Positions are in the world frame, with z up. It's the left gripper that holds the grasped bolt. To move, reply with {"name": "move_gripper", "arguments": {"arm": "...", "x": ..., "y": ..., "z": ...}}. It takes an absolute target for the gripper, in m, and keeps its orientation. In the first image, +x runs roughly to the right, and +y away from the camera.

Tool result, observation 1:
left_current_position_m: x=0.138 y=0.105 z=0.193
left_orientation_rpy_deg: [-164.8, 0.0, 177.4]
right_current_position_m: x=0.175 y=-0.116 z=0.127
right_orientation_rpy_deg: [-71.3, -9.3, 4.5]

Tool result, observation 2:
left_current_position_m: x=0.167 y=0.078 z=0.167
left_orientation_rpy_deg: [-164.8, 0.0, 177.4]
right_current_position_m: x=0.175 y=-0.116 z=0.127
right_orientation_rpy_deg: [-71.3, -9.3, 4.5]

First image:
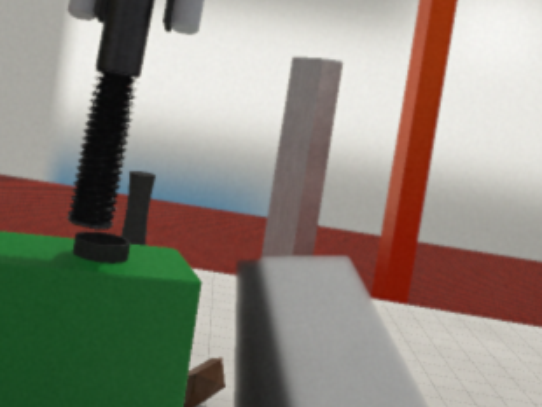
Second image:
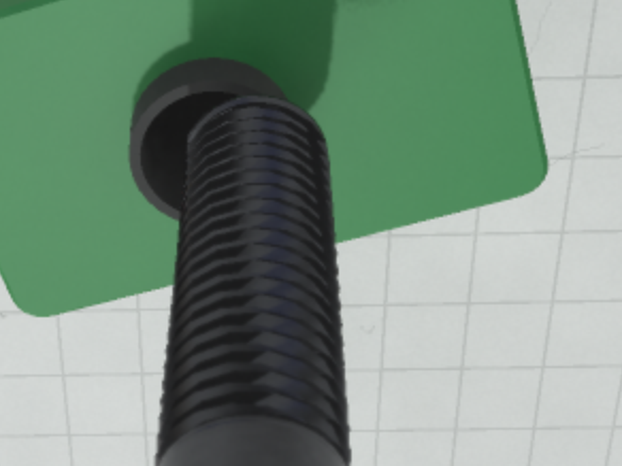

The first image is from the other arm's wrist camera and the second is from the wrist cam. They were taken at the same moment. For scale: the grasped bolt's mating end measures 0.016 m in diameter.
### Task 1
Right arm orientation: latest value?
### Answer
[-71.3, -9.3, 4.5]

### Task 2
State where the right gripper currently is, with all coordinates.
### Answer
x=0.175 y=-0.116 z=0.127
